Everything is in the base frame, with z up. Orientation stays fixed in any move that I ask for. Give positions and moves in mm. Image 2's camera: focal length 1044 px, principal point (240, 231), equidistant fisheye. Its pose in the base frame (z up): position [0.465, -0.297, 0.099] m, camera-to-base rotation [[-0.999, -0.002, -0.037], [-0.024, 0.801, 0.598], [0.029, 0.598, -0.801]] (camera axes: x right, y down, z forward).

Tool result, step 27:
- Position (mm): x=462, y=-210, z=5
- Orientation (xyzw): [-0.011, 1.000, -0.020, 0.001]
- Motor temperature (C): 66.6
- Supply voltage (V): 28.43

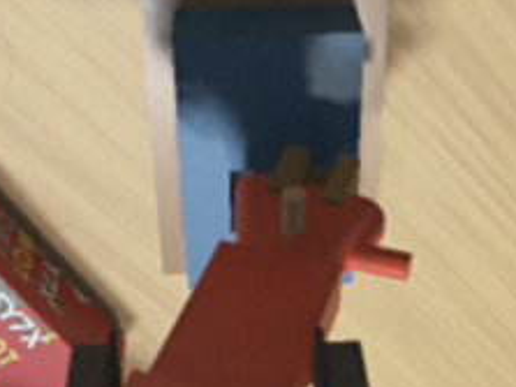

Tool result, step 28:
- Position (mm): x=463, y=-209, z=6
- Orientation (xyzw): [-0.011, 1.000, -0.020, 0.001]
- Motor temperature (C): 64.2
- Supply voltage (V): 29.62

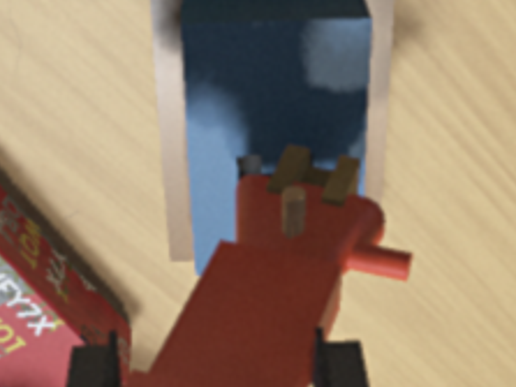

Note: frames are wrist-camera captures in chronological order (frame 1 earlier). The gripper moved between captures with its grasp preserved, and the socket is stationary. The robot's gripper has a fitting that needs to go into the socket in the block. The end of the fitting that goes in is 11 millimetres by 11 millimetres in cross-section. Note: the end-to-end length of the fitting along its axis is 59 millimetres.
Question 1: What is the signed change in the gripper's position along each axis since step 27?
x=1, y=1, z=1

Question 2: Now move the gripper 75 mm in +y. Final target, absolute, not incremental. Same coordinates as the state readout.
x=463, y=-134, z=6
